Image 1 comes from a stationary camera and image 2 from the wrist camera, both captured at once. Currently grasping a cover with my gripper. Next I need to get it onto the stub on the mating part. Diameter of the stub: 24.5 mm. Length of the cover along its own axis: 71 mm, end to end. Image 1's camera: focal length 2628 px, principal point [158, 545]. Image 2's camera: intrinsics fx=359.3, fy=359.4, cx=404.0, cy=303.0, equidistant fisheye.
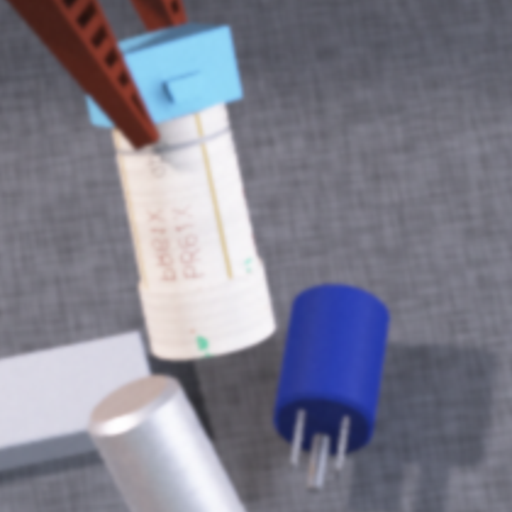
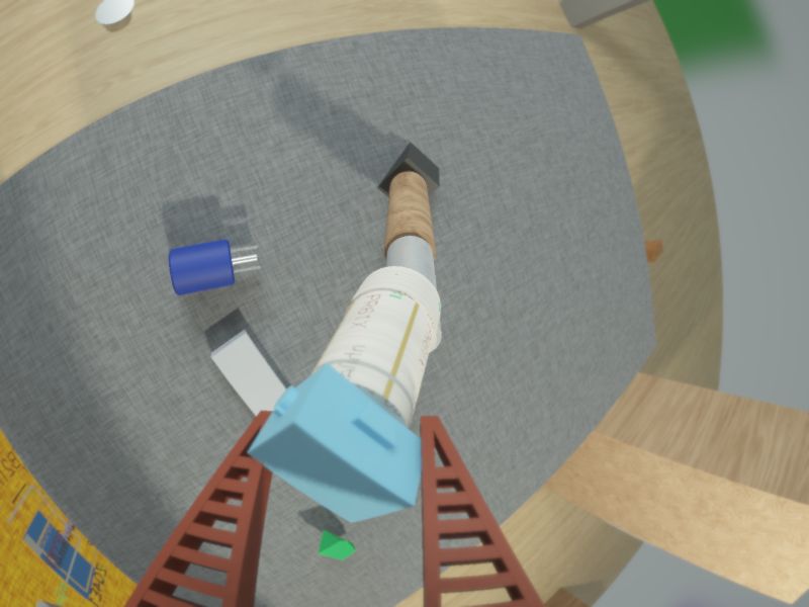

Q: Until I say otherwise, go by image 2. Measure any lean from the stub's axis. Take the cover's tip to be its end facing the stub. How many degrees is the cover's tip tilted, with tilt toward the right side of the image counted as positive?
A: 11°

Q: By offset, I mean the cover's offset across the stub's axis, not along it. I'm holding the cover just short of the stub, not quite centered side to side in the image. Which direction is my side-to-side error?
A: Leftward.

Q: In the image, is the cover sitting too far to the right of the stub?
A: No

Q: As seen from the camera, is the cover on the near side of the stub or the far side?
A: near

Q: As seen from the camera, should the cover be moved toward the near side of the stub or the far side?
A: far

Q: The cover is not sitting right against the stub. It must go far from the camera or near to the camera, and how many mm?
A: Far from the camera, by 24.8 mm.

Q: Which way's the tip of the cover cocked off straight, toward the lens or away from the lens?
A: Away

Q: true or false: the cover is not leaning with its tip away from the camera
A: false

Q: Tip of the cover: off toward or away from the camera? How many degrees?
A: Away, 12°
